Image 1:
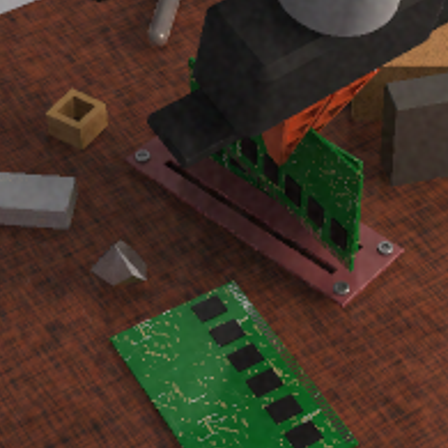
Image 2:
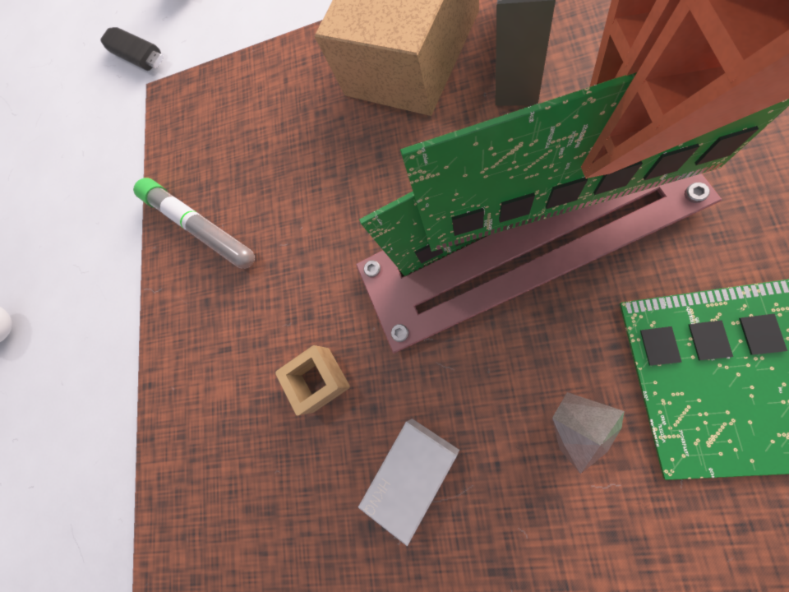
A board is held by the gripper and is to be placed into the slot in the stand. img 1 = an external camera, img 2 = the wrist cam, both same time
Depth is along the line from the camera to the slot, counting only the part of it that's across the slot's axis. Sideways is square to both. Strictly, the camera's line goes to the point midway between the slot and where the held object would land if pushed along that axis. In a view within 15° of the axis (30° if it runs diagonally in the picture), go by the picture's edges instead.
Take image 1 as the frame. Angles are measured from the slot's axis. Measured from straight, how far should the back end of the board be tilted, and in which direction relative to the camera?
2°, away from the camera
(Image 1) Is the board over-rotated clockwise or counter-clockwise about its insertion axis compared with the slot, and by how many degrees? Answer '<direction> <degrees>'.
clockwise 10
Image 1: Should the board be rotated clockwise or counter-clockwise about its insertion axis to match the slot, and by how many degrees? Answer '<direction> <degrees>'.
counter-clockwise 10
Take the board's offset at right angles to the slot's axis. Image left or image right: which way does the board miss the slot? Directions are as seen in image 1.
Image right
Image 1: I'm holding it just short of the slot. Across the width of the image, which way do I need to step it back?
To the left.
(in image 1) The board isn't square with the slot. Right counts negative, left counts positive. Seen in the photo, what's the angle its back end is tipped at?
-2°
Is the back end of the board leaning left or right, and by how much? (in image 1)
Right, 2°
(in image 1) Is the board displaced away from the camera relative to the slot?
No
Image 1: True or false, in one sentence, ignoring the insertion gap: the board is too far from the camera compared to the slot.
False, it is not too far from the camera.
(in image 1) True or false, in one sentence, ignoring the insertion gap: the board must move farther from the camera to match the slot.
True, it must move farther from the camera.
